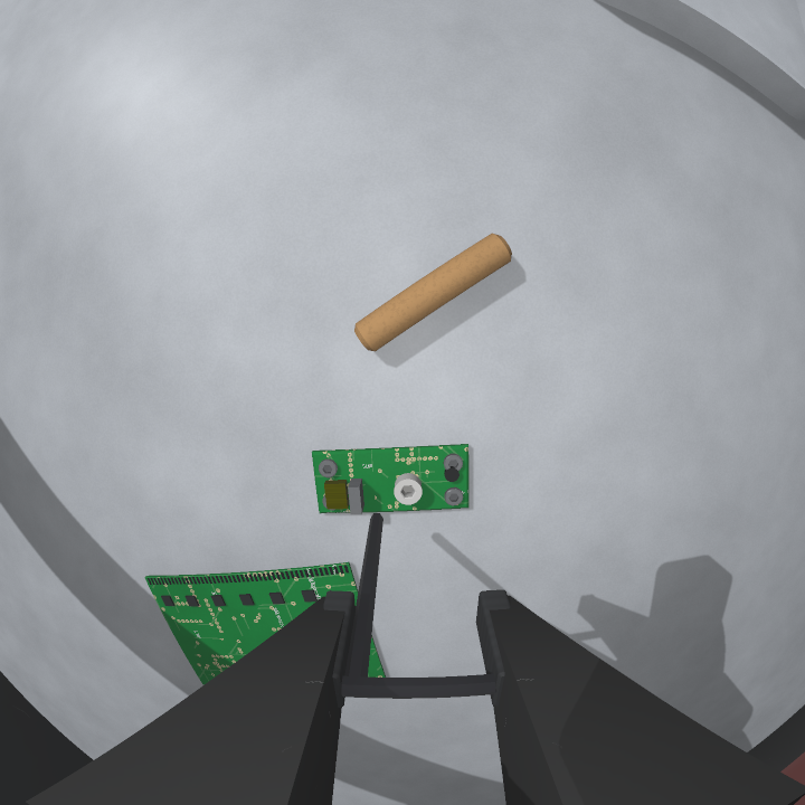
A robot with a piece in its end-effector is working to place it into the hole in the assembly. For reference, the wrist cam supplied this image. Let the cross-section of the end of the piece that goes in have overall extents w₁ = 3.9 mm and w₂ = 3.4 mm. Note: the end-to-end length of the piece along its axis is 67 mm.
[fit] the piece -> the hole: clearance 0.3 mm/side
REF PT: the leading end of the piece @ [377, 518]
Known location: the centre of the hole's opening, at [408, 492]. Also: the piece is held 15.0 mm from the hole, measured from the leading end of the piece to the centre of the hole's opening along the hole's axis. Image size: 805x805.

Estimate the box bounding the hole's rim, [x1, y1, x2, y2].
[401, 486, 414, 497]

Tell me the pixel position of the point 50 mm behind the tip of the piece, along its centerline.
[362, 629]

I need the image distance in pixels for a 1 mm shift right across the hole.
3.1

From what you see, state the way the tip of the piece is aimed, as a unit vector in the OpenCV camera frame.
[-0.01, -0.20, 0.98]

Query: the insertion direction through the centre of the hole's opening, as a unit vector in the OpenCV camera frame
[0.00, -0.20, 0.98]

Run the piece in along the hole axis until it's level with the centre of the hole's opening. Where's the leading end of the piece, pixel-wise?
[380, 497]

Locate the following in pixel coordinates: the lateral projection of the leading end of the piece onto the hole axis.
[407, 511]

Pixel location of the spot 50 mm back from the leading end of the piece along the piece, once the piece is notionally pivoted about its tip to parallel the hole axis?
[359, 629]

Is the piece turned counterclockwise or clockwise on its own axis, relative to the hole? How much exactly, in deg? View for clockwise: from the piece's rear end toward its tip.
Clockwise, 3°

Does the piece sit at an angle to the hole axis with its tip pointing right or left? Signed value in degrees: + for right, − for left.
-1

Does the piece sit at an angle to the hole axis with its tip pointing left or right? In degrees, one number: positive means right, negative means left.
-1

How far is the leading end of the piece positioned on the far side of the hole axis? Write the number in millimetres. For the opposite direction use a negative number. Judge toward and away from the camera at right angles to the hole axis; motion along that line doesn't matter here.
2.9

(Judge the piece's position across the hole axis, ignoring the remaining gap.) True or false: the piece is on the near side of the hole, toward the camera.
False
